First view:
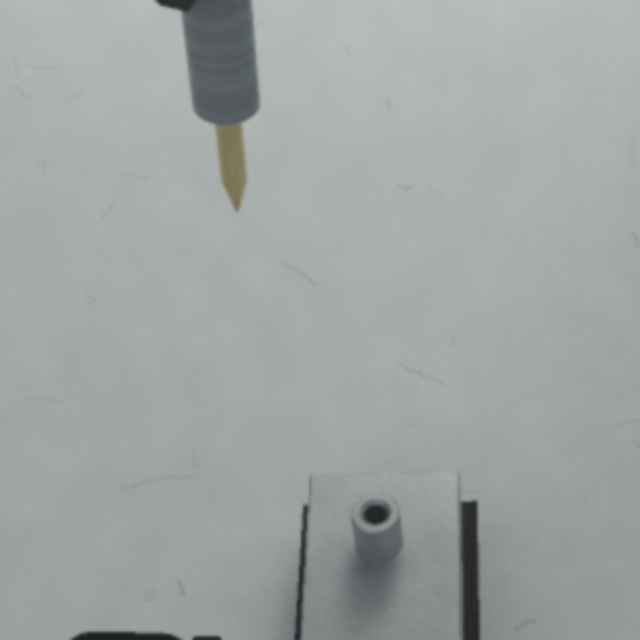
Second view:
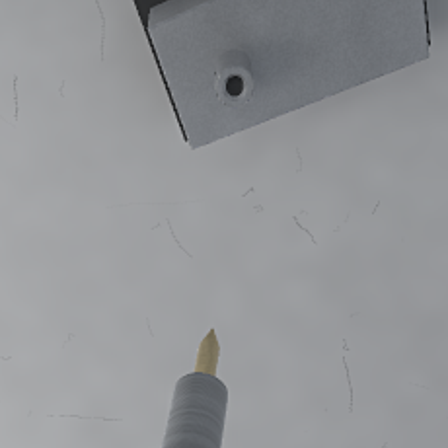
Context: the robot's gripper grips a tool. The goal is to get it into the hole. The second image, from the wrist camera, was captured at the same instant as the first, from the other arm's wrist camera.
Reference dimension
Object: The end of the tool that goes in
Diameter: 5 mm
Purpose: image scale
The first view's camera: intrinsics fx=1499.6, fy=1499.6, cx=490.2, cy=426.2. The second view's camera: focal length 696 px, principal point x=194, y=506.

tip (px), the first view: x=237, y=210
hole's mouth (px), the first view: x=375, y=512
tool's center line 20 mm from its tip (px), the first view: x=228, y=123
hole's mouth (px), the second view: x=235, y=87
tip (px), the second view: x=212, y=329
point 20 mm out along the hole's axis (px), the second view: x=237, y=114
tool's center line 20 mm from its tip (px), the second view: x=203, y=382
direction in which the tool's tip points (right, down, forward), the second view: [0.12, -0.74, 0.66]
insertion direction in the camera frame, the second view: [0.00, -0.76, 0.65]
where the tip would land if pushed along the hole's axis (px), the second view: x=208, y=174
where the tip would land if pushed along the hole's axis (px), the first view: x=288, y=457
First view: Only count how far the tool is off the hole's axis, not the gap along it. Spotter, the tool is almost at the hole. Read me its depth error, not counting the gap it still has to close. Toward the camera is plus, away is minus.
-19 mm
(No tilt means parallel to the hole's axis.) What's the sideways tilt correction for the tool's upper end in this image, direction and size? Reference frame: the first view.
Left, 4°
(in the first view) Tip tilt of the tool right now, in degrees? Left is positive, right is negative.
+4°
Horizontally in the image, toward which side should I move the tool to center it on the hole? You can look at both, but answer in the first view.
The right.
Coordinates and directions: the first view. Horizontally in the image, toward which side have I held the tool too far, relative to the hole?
The left.
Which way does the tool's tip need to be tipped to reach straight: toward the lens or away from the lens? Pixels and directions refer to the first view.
Away from the lens, by 6°.
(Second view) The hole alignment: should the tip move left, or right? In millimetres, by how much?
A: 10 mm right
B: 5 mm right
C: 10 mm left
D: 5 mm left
A
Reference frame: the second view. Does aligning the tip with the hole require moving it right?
yes
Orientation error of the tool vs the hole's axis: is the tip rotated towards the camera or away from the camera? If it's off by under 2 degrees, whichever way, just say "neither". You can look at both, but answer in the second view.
neither
